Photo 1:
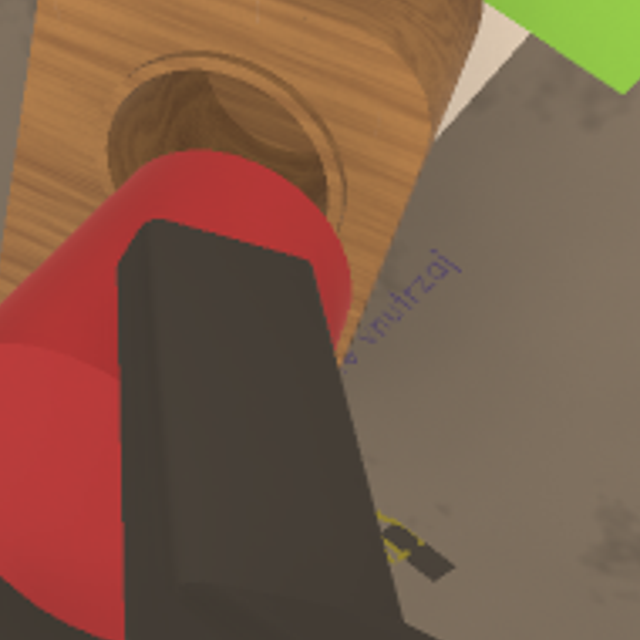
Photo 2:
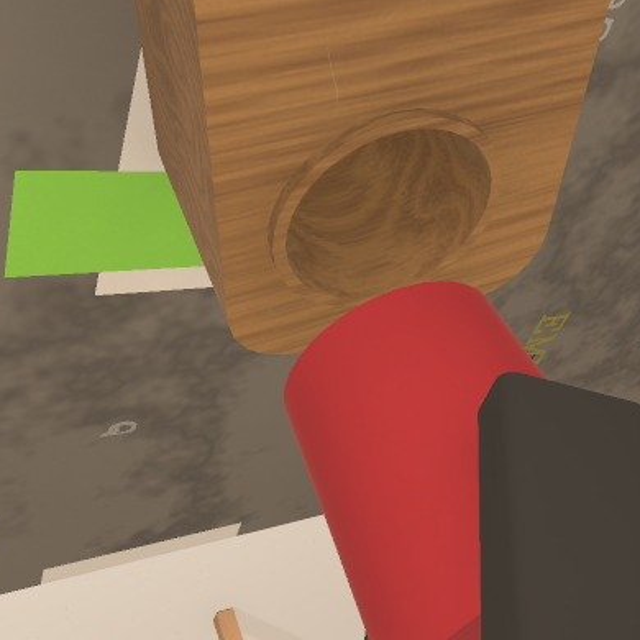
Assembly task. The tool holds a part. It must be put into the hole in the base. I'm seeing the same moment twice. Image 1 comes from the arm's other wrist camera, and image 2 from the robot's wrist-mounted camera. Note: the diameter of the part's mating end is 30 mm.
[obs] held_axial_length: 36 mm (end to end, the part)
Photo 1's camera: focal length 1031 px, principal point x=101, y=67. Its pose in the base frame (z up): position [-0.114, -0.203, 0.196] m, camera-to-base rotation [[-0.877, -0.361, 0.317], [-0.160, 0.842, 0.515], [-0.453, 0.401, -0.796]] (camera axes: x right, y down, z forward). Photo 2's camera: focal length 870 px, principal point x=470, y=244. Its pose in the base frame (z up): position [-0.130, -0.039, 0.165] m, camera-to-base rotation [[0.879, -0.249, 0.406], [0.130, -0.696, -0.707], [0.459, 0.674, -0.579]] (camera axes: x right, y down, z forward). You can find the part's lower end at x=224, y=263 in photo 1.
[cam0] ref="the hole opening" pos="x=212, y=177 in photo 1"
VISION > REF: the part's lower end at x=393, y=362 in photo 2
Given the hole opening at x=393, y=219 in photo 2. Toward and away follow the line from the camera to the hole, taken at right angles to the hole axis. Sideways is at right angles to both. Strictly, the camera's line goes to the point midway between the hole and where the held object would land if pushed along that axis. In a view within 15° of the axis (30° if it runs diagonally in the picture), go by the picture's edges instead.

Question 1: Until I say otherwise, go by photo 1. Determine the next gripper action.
Shift the part 7 mm to the left and 6 mm further from the camera. Then push it straight in.
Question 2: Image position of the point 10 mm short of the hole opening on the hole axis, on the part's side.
x=182, y=217
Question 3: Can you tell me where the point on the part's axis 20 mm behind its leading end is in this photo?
x=149, y=379
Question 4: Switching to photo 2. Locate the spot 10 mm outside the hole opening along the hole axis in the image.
x=424, y=269
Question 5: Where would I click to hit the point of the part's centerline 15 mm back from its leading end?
x=446, y=460
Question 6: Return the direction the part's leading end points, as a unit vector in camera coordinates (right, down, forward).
[-0.46, -0.67, 0.58]
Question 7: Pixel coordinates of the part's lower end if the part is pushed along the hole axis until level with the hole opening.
x=335, y=255
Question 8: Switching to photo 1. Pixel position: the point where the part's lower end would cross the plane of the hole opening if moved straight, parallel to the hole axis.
x=280, y=177
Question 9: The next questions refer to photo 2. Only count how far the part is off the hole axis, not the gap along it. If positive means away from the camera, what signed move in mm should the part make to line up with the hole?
-1 mm
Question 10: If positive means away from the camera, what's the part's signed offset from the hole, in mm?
+1 mm
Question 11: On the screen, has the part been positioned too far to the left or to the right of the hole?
It has been positioned too far to the left.
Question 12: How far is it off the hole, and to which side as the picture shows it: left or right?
9 mm to the left
